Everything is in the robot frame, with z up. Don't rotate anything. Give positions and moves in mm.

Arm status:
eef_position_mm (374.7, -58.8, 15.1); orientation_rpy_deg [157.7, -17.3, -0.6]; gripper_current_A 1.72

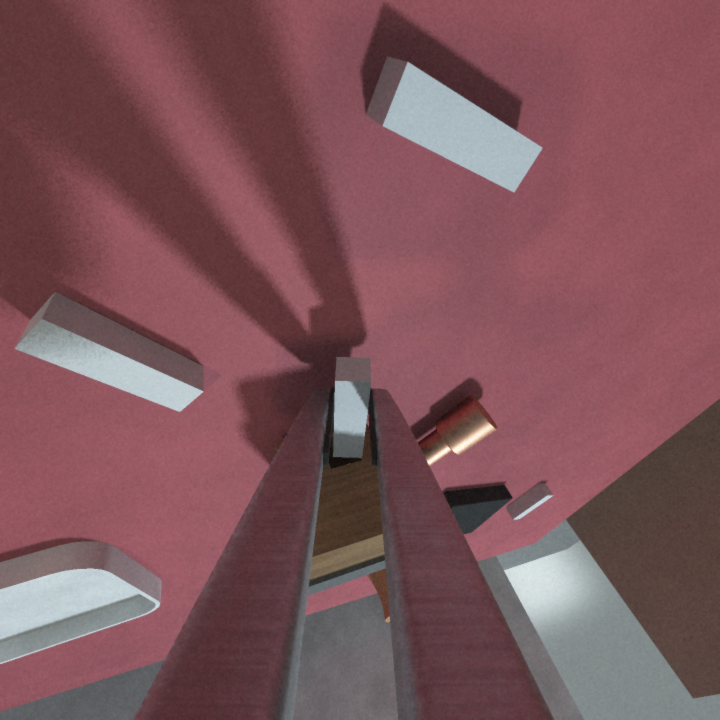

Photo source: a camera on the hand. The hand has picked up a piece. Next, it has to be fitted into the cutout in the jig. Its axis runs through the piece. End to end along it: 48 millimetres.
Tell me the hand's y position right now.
-58.8 mm
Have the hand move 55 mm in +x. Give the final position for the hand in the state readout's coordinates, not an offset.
(429.7, -58.8, 15.1)
